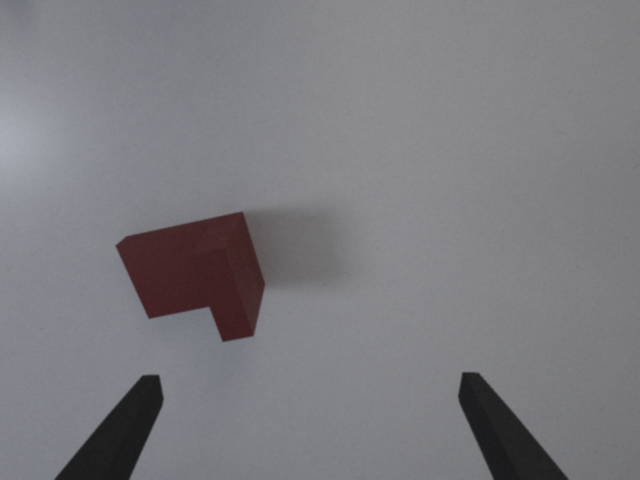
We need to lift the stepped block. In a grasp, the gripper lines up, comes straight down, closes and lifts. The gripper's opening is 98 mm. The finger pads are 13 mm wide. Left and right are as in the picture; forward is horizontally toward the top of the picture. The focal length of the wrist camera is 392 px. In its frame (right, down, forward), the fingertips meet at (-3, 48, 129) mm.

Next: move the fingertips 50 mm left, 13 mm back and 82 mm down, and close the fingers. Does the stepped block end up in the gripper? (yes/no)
no
